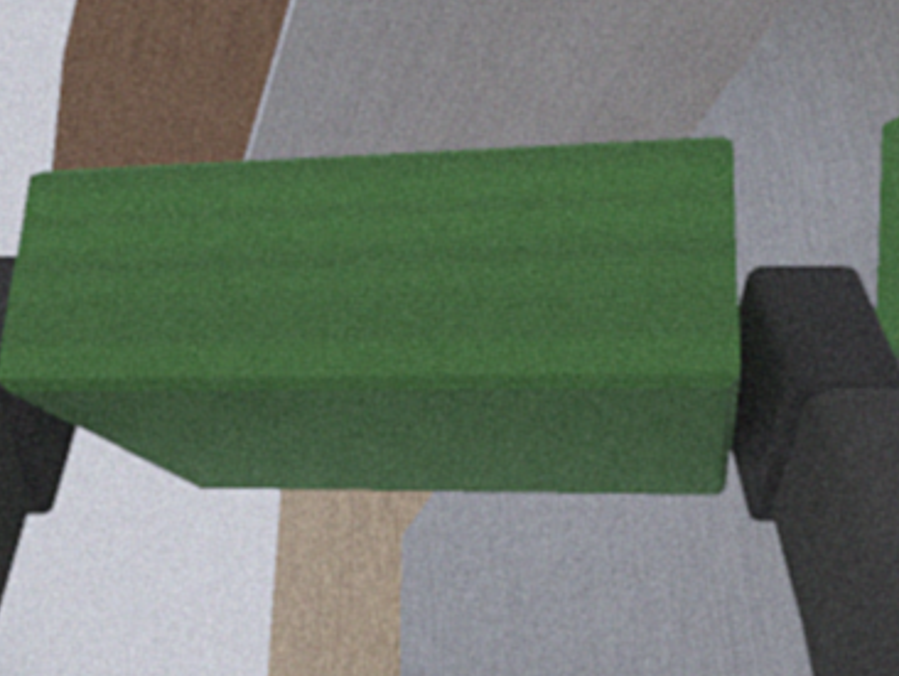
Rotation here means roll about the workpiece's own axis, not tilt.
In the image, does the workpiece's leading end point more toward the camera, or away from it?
away
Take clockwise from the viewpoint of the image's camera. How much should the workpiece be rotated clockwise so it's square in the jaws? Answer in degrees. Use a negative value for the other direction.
13
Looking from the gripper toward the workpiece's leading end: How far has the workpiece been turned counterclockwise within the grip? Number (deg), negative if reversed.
13
